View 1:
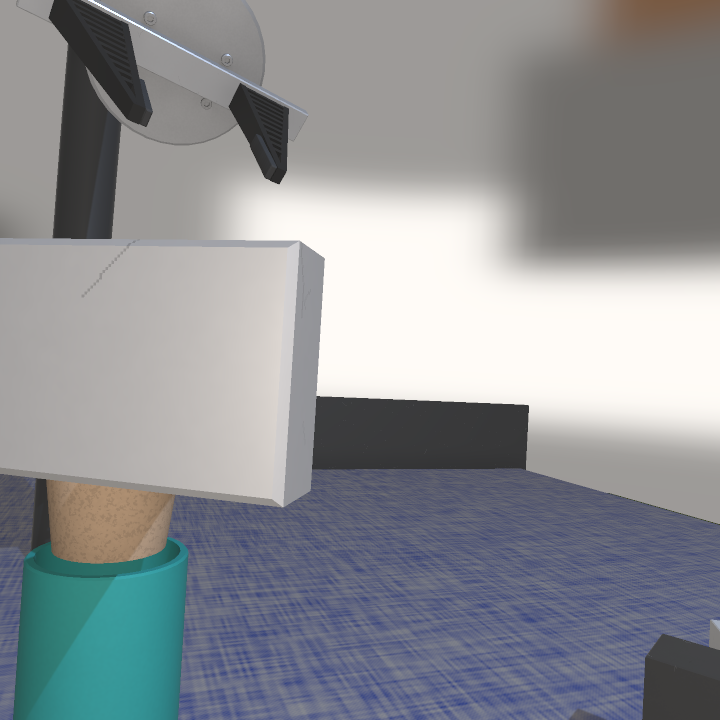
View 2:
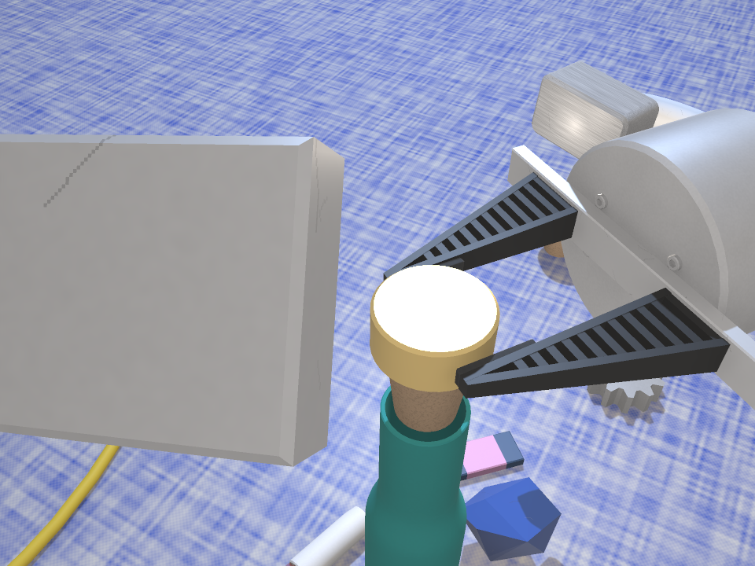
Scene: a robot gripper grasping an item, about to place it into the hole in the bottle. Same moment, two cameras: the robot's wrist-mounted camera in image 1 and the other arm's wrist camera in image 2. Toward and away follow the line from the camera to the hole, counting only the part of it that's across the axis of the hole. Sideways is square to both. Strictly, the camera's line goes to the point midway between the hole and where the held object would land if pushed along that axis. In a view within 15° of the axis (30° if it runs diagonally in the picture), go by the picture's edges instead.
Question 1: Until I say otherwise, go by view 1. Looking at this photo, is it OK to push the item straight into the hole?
Yes. It's lined up and straight, so push it straight in.
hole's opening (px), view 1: [110, 551]
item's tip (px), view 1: [110, 546]
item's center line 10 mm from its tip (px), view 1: [113, 494]
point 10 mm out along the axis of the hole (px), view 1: [113, 500]
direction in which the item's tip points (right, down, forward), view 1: [-0.06, 1.00, -0.02]
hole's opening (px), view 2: [425, 407]
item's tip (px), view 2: [425, 405]
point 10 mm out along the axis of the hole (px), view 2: [427, 388]
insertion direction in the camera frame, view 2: [-0.01, 0.73, 0.68]
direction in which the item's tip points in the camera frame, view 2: [-0.01, 0.73, 0.68]
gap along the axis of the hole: 1.1 mm
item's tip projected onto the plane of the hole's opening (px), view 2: [425, 407]
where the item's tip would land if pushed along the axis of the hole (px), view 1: [110, 551]
